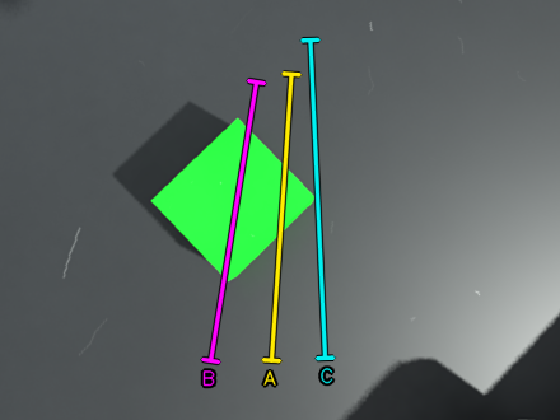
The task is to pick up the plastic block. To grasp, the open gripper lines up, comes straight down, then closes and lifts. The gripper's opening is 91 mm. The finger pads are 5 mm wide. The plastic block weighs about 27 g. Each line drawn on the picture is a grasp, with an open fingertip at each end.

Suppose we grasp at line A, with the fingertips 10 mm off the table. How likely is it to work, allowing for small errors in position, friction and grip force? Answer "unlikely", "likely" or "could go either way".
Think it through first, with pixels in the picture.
Open fingertips: (271, 360) and (291, 74)
Way in: clear.
The fingers overlap it by 16 mm from their tips.
They meet a corner or a slope.
That's too steep for friction to hold.
Answer: unlikely
